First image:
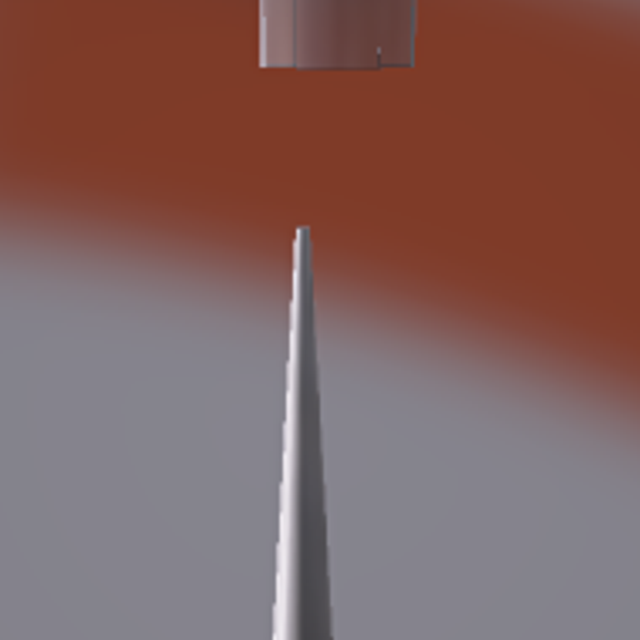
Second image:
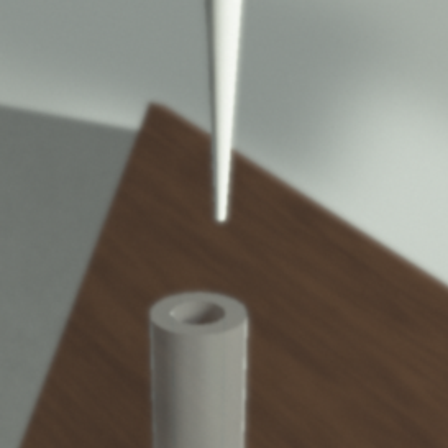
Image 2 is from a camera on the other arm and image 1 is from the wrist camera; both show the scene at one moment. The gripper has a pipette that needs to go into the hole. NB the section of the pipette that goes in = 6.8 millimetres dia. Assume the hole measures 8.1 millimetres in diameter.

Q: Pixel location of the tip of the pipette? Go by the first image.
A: [303, 228]

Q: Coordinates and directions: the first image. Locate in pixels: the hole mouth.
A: [337, 66]

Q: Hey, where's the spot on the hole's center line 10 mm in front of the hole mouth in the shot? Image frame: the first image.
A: [337, 172]

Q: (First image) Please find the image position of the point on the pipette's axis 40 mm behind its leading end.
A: [303, 606]

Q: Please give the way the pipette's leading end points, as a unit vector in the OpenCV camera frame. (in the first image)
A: [0.00, -0.97, -0.25]

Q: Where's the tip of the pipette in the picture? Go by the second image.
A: [220, 218]

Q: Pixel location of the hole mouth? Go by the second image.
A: [198, 312]

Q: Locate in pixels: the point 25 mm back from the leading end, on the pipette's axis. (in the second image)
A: [222, 35]

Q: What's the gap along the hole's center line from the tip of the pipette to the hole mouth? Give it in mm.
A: 15.5 mm

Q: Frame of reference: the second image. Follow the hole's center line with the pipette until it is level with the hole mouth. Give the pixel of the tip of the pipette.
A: [219, 317]

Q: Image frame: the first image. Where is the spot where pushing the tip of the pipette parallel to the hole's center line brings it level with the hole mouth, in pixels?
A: [303, 66]

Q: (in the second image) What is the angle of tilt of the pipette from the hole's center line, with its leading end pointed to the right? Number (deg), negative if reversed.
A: 0

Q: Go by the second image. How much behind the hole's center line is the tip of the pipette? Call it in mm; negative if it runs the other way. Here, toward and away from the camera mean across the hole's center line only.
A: -1.5

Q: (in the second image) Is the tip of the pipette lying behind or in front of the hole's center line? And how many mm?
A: In front, 1.5 mm
